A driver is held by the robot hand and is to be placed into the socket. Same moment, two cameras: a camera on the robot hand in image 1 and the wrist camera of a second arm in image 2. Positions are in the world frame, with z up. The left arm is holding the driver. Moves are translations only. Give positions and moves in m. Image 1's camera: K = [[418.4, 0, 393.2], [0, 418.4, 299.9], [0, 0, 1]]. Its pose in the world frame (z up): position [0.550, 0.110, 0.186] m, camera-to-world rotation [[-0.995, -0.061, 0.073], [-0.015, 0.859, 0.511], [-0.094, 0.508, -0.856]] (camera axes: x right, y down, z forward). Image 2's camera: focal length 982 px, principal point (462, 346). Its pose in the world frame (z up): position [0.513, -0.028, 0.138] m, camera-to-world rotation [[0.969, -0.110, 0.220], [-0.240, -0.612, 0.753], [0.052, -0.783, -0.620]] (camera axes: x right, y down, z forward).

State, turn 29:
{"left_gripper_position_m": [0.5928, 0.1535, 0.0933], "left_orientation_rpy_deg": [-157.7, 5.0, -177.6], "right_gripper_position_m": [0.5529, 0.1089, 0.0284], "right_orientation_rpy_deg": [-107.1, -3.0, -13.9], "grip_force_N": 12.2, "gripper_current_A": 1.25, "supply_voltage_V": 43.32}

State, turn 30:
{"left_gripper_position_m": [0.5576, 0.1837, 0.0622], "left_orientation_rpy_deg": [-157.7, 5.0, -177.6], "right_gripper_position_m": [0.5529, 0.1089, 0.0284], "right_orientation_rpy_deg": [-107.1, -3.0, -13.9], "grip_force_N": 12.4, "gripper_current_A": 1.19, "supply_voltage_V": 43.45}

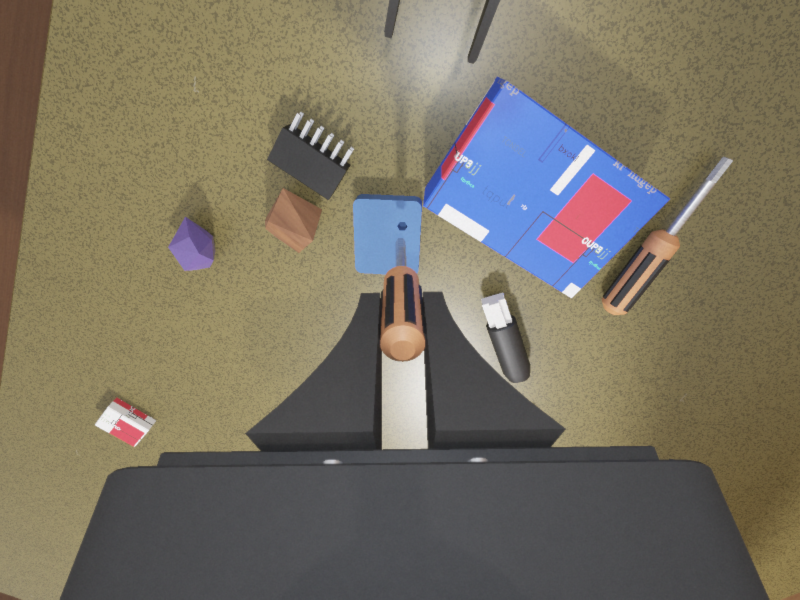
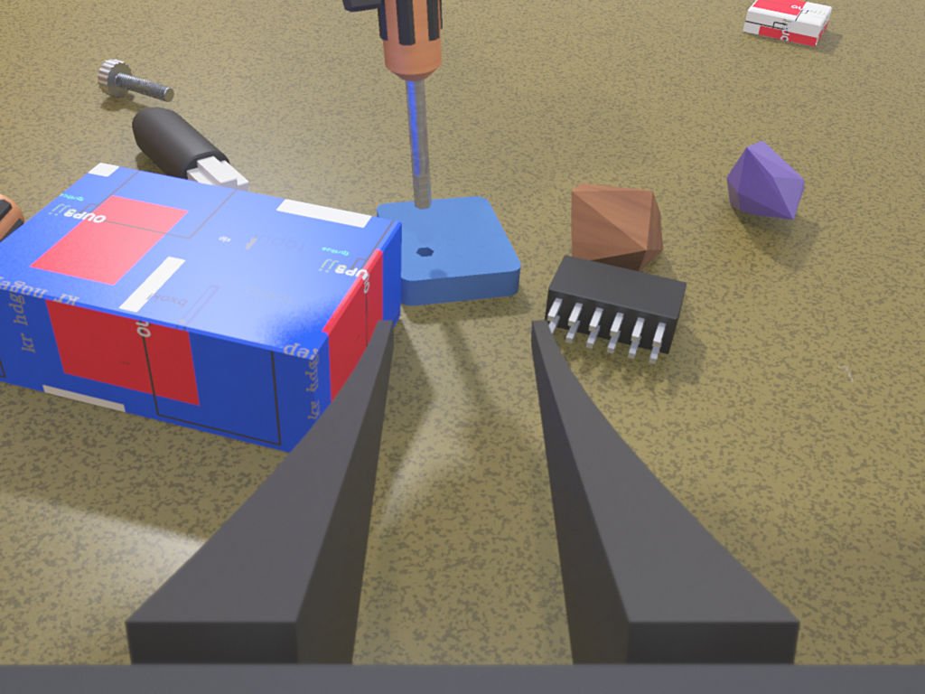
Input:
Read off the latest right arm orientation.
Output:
[-107.1, -3.0, -13.9]

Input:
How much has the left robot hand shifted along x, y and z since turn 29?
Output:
[-0.0352, 0.0302, -0.0311]
